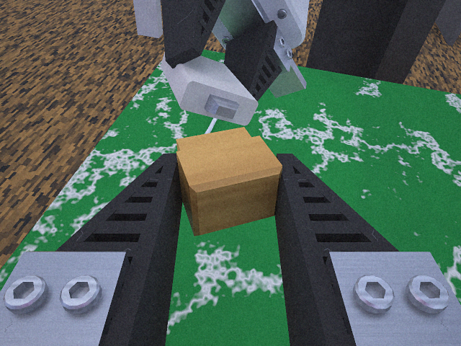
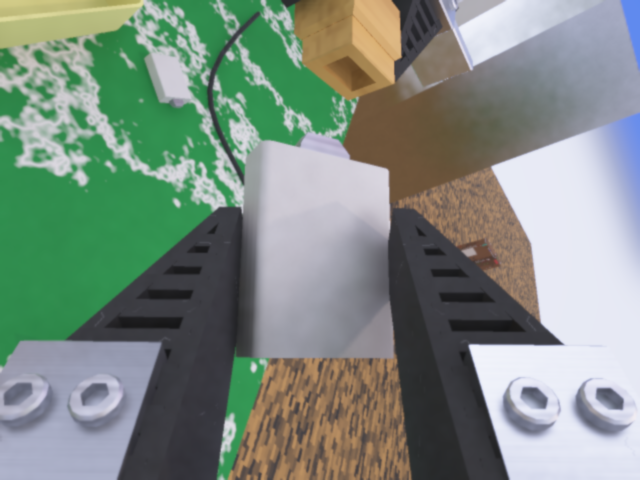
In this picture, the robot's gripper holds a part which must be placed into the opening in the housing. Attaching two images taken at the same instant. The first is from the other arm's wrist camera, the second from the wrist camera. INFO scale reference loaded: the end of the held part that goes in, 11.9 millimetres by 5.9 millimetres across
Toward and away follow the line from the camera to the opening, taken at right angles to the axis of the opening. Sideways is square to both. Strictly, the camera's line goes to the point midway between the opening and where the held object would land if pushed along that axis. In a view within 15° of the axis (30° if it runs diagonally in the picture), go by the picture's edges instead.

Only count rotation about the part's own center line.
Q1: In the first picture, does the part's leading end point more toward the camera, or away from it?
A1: toward
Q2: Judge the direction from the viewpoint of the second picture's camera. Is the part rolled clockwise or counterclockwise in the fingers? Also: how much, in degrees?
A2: 28.5° clockwise
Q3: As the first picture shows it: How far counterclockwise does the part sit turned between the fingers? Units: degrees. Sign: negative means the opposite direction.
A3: 28.5
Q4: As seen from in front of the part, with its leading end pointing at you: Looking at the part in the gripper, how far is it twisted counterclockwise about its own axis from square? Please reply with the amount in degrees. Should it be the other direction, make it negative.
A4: 28.5
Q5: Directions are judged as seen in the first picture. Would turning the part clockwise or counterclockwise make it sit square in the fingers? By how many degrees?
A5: 28.5° clockwise
